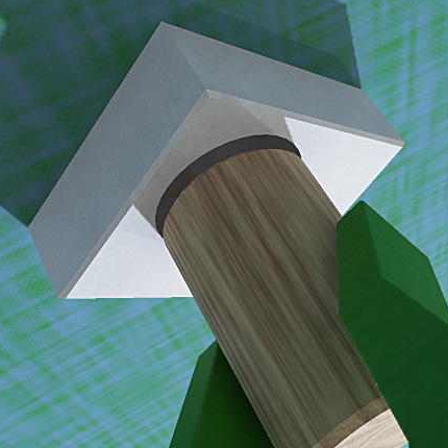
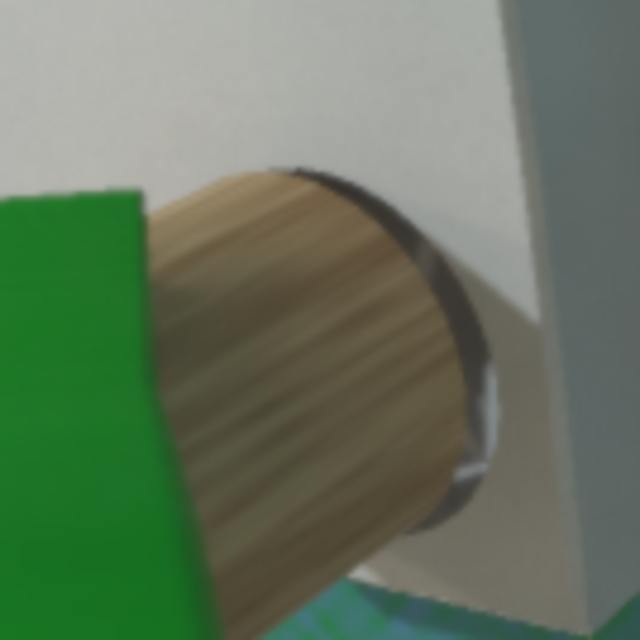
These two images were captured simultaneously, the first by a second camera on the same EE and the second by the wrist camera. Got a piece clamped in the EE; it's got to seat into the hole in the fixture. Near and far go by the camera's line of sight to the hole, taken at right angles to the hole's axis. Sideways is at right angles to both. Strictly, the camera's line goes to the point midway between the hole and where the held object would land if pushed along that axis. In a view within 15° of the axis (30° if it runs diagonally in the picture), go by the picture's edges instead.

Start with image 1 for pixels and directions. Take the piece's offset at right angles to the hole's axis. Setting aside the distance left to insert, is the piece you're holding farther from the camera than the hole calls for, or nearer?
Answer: Farther
